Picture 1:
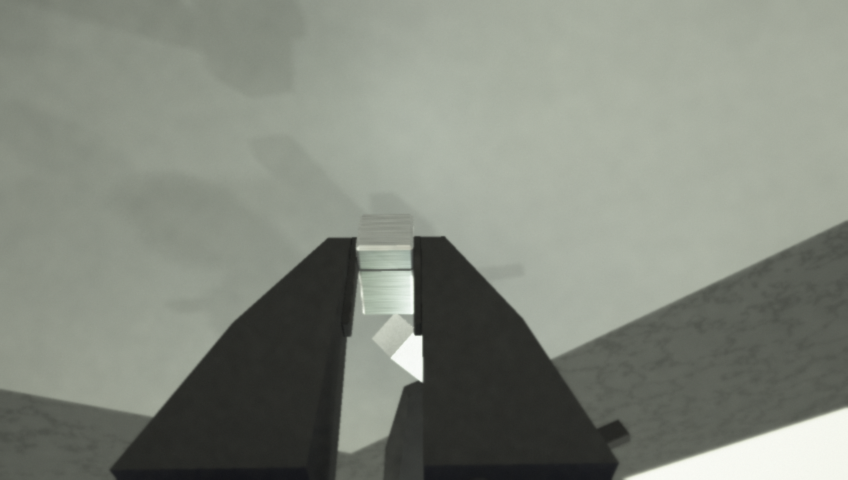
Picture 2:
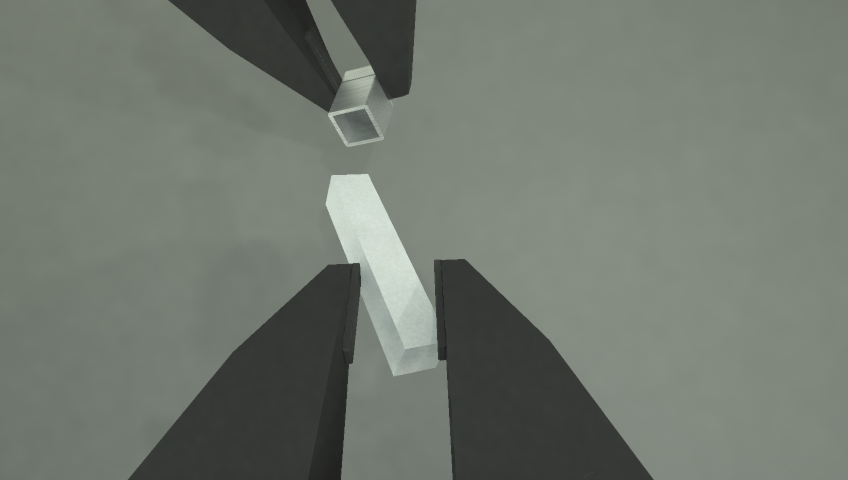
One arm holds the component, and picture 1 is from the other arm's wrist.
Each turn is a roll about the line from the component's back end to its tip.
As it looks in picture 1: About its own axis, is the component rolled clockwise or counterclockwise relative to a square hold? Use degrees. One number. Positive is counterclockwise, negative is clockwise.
19

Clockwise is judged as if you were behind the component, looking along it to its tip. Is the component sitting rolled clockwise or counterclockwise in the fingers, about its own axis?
clockwise

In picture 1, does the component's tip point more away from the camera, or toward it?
toward
